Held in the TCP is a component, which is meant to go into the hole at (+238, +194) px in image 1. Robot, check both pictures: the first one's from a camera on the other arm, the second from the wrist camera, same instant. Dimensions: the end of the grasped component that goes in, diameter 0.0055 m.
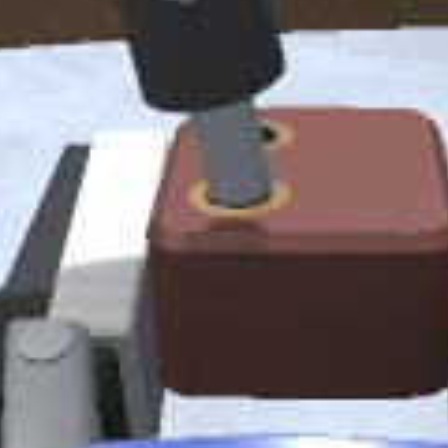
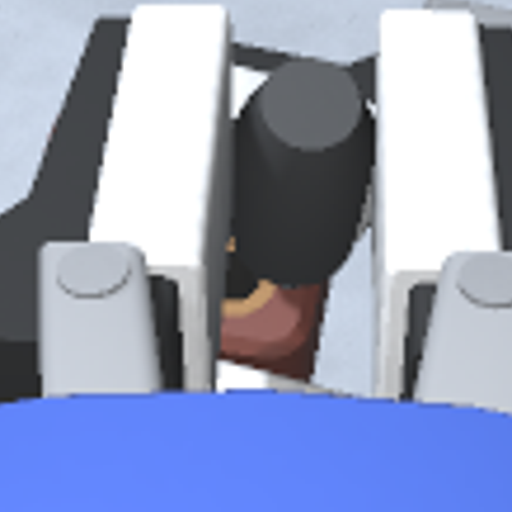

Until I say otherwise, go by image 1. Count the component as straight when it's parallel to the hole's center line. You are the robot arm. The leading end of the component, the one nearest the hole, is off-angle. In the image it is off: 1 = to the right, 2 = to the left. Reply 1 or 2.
1
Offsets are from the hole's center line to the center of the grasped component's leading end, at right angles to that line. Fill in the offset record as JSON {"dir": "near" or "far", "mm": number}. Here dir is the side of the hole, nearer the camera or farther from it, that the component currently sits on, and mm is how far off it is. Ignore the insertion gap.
{"dir": "near", "mm": 5.7}
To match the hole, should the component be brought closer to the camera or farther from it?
Farther
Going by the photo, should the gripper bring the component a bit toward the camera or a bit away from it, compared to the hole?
A bit away from the camera, 5.7 mm.
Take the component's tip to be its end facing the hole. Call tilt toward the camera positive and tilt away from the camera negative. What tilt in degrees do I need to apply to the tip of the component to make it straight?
+4°
